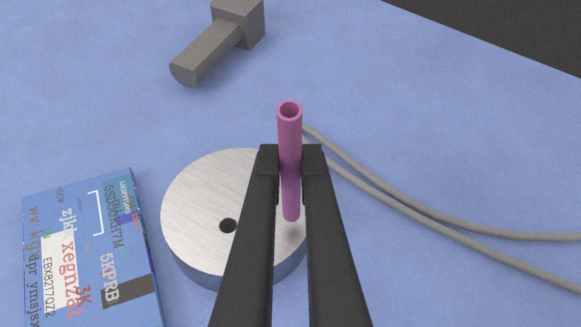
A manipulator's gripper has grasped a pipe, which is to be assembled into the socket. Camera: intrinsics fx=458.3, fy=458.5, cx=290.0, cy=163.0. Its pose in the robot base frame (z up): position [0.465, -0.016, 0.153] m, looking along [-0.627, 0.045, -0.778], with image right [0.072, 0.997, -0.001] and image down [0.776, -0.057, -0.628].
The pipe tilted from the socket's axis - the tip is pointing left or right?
right

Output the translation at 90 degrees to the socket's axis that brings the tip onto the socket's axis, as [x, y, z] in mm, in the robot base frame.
[-1.3, -25.6, 0.0]

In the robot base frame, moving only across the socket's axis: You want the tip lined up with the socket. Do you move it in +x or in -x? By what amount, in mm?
1 mm -x

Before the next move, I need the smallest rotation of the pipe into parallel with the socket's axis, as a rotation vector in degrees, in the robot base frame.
[-1, -10, 0]

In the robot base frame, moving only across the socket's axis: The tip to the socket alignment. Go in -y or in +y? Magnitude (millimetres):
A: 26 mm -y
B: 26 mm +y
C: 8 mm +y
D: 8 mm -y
A

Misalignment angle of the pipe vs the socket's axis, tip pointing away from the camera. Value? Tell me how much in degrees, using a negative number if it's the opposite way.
9.5

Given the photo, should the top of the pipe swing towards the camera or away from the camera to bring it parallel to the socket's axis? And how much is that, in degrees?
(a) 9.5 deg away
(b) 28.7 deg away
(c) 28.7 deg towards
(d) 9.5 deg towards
a
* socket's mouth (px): [228, 225]
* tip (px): [291, 214]
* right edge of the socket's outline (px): [236, 224]
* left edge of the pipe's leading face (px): [282, 215]
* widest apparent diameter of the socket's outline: 18 px
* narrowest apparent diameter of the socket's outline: 15 px
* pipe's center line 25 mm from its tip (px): [290, 185]
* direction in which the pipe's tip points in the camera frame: [0.01, 0.49, 0.87]
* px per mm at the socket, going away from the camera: 2.1
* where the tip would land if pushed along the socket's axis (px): [291, 223]
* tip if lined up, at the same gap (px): [226, 215]
